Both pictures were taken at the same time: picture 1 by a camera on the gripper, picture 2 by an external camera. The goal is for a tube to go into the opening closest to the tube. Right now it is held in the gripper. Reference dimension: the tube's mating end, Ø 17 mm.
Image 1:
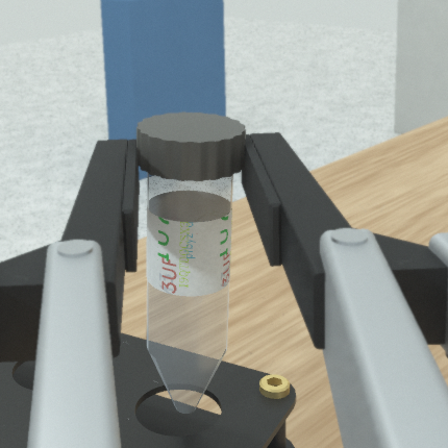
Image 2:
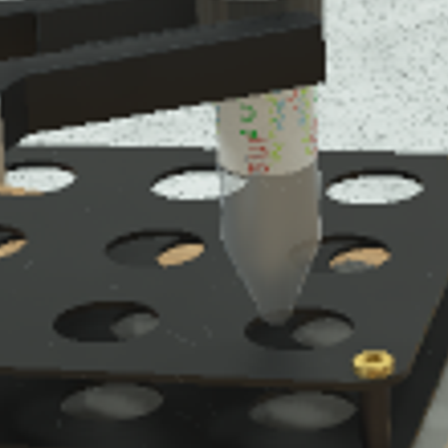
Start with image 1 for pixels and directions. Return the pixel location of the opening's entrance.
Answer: [178, 408]
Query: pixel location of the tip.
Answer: [185, 407]
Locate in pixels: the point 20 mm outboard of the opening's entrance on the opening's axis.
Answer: [174, 326]
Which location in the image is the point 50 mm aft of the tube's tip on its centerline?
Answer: [189, 187]
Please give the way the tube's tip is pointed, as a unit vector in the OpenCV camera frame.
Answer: [0.00, 0.97, 0.26]
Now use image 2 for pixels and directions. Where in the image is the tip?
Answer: [276, 318]
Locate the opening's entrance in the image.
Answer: [299, 328]
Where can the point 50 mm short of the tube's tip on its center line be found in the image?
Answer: [262, 49]
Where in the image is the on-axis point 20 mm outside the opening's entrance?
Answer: [294, 222]
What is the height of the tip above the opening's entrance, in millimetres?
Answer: 3.3 mm
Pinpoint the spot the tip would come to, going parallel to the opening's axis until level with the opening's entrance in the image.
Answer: [277, 336]
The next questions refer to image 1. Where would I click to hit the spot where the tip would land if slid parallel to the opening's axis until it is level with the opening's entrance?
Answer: [186, 421]
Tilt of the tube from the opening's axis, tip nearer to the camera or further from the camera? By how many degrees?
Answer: further, 1 degree
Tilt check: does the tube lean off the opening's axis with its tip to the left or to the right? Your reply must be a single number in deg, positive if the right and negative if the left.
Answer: -3
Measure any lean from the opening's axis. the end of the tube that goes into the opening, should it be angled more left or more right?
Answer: right
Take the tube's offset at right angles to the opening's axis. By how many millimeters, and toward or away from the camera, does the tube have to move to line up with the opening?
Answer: 4.6 mm away from the camera.
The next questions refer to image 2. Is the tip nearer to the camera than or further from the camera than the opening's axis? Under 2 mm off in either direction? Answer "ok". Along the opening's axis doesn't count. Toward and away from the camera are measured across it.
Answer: nearer
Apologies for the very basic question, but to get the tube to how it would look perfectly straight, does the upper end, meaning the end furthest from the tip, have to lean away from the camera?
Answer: Yes
